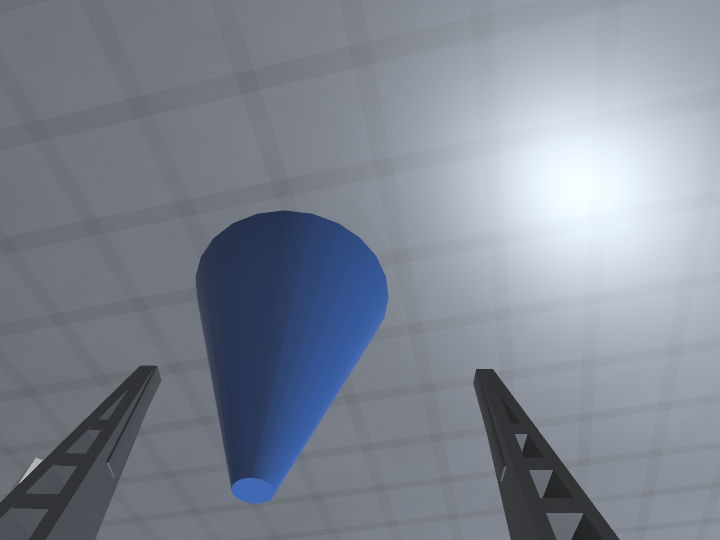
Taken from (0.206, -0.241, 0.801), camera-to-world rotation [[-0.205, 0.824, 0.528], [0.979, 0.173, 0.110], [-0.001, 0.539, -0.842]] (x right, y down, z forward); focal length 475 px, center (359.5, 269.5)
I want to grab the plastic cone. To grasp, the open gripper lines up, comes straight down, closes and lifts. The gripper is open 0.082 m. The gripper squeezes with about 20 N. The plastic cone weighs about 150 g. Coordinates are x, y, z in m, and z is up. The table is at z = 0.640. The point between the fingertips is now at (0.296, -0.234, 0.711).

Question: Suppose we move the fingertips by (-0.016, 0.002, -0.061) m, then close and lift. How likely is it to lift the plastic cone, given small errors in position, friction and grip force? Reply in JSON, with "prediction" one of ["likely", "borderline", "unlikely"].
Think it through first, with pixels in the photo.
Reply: Open fingertips: (225, 215) and (459, 217)
Their height above the table: 0.010 m
Way in: clear.
Between the pads: nothing. They close 0.004 m to the side of it.
Answer: {"prediction": "unlikely"}

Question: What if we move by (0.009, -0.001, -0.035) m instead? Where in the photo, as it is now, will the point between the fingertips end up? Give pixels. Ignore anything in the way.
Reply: (317, 317)

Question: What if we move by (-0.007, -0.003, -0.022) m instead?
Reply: (318, 301)

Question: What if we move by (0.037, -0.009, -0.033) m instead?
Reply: (284, 376)

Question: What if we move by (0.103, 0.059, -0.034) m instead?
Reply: (417, 501)
